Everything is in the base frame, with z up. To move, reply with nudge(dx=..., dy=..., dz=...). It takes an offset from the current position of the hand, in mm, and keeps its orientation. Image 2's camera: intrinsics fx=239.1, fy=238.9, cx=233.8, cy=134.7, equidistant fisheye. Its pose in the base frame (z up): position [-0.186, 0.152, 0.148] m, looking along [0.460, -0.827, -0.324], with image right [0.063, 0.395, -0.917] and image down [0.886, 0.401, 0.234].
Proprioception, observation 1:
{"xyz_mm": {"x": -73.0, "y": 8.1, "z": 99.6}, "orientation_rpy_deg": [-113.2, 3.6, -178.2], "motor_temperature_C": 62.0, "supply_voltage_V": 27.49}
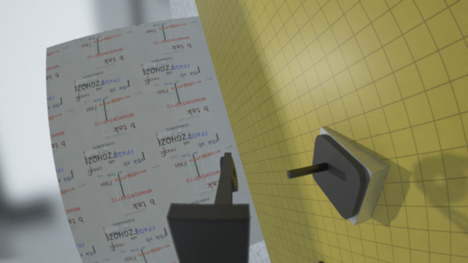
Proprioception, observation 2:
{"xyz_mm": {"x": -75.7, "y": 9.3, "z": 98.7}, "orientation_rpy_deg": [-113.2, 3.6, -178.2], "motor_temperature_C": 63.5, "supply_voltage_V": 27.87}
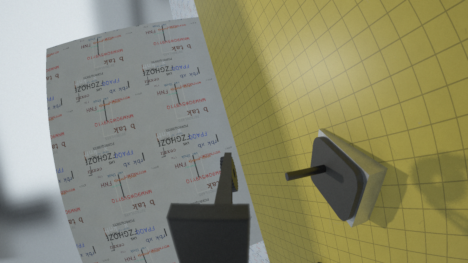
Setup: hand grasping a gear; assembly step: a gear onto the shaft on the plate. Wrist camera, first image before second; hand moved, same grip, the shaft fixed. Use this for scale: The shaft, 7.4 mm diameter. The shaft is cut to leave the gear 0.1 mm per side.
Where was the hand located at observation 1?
{"x": -73.0, "y": 8.1, "z": 99.6}
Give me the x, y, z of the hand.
{"x": -75.7, "y": 9.3, "z": 98.7}
